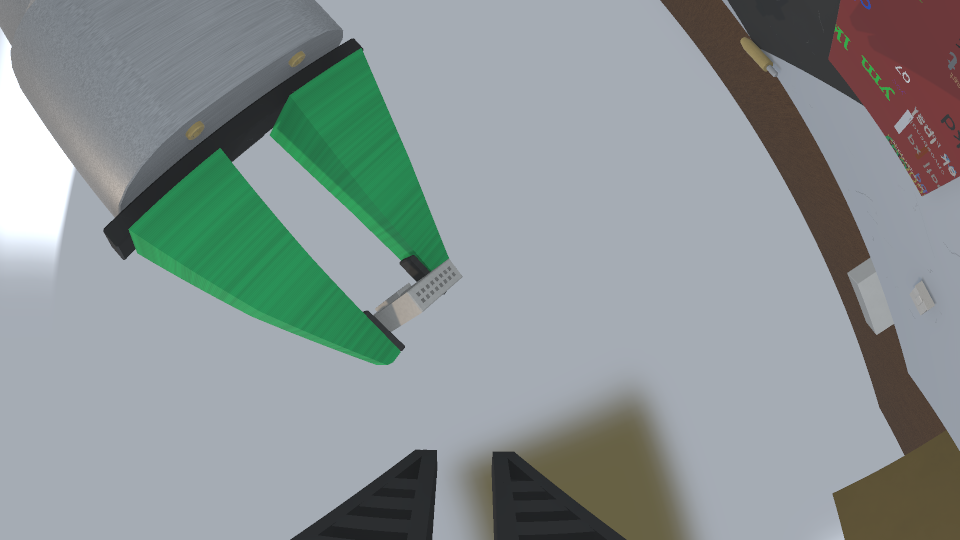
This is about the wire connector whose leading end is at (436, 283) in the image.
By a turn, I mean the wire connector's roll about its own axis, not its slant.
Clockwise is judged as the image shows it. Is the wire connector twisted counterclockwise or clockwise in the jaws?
clockwise

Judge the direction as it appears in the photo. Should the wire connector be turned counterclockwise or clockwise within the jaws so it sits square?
counterclockwise

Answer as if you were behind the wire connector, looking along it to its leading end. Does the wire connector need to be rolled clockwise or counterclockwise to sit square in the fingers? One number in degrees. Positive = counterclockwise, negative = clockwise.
-12
